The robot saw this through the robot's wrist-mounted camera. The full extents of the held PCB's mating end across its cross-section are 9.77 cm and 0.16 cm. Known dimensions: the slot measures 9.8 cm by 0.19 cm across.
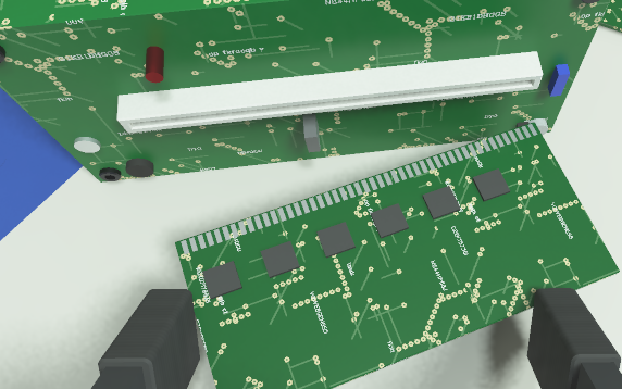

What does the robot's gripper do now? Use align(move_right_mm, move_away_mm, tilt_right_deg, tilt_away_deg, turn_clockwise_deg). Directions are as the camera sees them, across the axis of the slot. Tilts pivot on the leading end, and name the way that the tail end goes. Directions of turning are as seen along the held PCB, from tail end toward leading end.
align(-5.6, -13.4, -15, 0, -3)
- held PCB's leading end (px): (365,179)
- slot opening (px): (334,104)
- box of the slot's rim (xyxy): [138, 81, 524, 127]
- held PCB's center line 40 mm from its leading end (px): (427,322)
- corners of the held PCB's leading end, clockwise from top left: (185,238), (526,124), (524,127), (186,240)
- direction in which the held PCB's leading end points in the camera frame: [-0.38, -0.86, 0.34]
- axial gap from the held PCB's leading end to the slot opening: 14.3 mm
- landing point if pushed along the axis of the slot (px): (359,131)
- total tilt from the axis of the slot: 15.0°
